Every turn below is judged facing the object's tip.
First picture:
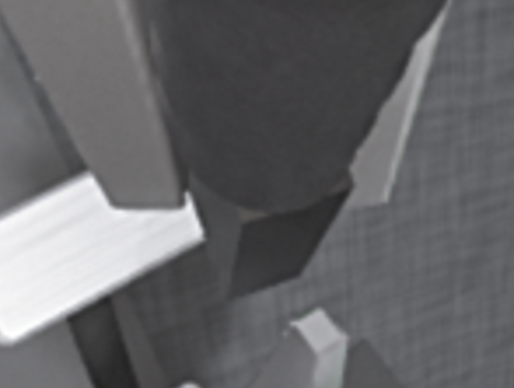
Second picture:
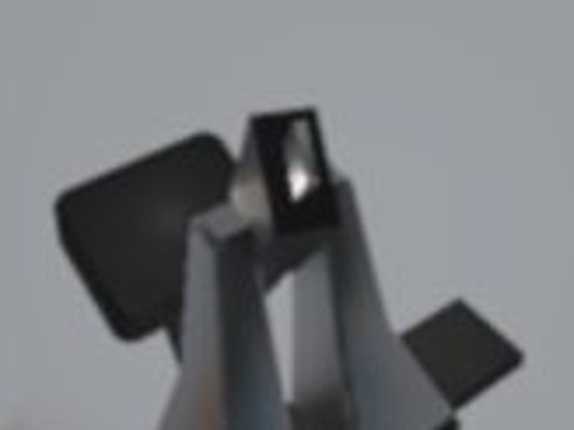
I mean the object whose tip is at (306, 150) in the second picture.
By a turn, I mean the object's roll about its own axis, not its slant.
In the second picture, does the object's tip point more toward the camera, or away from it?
Toward

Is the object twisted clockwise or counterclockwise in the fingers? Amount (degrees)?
Clockwise, 18 deg
